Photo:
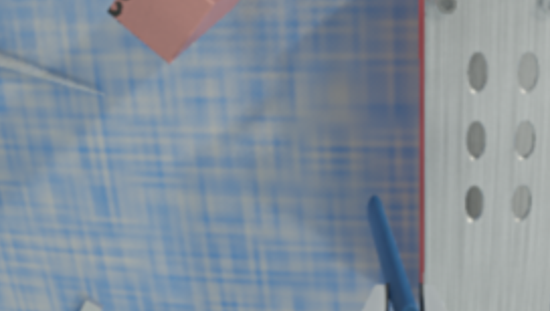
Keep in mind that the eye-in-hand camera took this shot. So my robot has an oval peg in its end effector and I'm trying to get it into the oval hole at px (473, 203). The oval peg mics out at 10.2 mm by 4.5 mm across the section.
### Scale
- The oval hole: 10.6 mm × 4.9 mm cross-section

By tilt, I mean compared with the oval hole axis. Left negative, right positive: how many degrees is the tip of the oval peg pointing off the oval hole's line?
-10°
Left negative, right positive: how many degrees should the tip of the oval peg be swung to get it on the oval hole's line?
10°
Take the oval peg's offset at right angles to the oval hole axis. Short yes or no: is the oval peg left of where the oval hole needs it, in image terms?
Yes
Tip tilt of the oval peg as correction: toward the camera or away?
As correction, the tip should be tilted 6° toward the camera.
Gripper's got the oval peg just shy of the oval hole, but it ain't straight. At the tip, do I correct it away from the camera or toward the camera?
Toward
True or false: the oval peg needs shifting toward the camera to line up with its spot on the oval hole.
True
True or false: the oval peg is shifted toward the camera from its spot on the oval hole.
False
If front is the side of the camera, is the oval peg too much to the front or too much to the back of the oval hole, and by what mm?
Too much to the back, 2.1 mm.
